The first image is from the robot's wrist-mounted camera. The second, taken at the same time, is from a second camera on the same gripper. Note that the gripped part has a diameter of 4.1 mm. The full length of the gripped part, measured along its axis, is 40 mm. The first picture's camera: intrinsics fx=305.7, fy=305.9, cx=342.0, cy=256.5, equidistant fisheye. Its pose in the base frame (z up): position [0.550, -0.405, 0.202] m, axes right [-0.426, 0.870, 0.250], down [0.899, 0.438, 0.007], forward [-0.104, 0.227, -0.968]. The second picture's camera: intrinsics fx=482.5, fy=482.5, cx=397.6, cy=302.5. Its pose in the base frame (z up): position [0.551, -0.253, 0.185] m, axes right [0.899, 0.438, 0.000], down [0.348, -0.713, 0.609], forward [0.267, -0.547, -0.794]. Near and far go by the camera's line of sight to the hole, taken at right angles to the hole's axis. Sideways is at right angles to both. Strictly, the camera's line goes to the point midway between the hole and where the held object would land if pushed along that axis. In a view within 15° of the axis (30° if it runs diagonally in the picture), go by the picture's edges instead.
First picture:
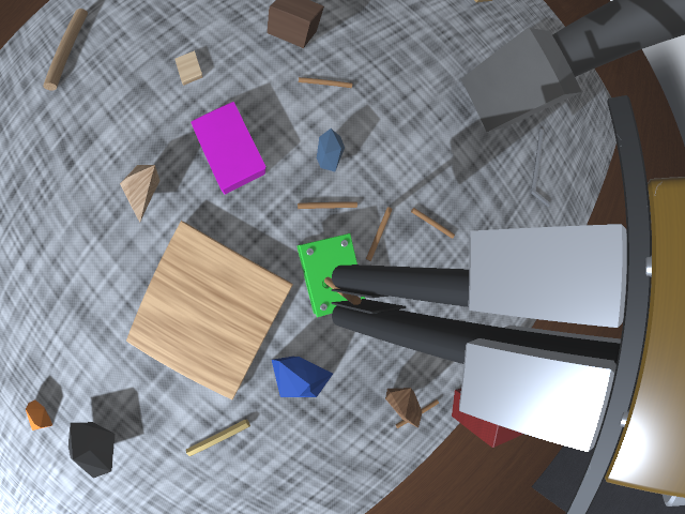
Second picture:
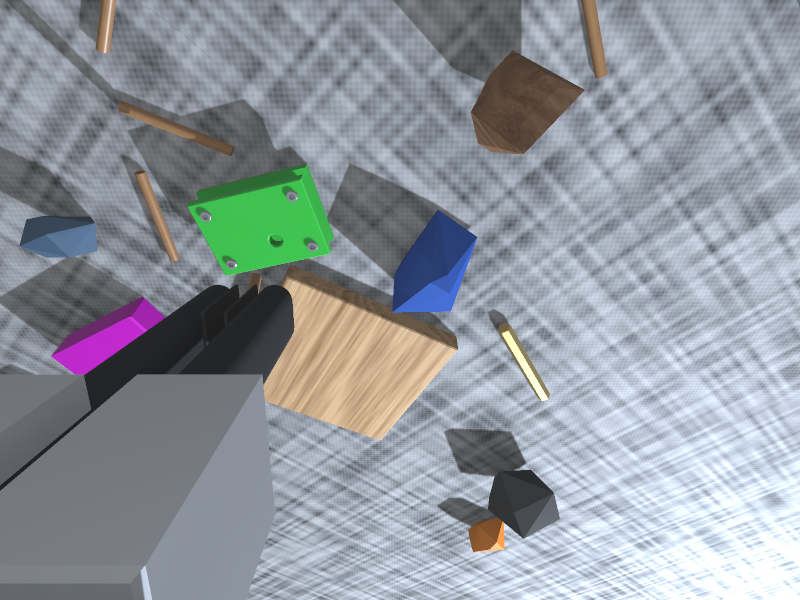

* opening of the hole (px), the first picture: (327, 283)
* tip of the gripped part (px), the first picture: (327, 280)
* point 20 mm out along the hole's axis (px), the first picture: (334, 286)
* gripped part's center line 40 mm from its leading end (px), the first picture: (356, 300)
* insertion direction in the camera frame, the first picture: [-0.25, -0.01, 0.97]
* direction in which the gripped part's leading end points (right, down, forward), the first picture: [-0.36, -0.15, 0.92]
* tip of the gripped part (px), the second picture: (255, 277)
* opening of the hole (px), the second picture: (275, 240)
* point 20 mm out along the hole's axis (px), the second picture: (264, 268)
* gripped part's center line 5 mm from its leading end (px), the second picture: (254, 284)
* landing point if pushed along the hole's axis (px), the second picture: (267, 248)
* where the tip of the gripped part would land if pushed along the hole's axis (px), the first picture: (321, 277)
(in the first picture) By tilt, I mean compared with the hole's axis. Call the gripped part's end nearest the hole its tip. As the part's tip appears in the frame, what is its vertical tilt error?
Tip tilted up
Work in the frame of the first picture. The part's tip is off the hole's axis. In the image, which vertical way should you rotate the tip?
Down
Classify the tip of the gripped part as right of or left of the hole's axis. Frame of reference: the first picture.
left
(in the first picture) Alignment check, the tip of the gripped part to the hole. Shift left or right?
right
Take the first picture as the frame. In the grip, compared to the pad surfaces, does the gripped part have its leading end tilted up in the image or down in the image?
up
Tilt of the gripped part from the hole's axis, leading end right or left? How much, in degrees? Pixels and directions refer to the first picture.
left, 7 degrees
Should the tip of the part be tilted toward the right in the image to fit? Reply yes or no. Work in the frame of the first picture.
yes
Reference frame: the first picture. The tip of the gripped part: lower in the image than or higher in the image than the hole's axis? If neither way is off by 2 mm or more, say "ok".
higher
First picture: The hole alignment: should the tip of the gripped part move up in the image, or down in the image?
down
